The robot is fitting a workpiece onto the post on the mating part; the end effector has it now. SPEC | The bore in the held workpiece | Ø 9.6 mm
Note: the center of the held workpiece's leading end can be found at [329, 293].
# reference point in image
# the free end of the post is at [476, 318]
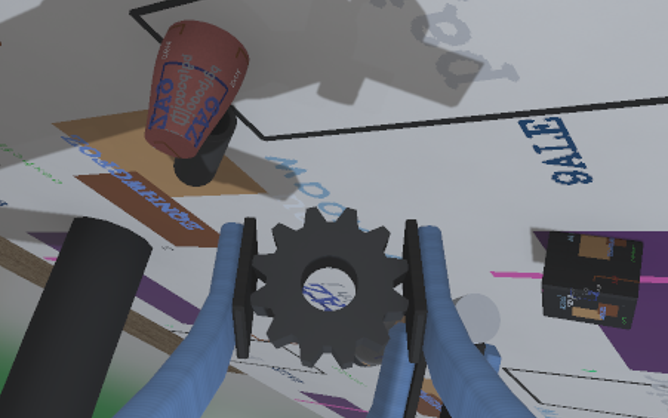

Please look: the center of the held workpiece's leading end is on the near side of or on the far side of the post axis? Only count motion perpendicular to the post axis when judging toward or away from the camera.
near side
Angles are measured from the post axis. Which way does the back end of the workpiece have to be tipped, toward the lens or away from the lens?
Away from the lens
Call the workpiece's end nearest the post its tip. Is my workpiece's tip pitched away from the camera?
Yes.
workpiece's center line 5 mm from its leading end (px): [329, 288]
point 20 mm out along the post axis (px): [524, 306]
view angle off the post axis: 23°
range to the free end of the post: 14.9 cm
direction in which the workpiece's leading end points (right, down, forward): [0.05, 0.30, 0.95]
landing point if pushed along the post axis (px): [325, 295]
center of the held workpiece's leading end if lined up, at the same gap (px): [483, 316]
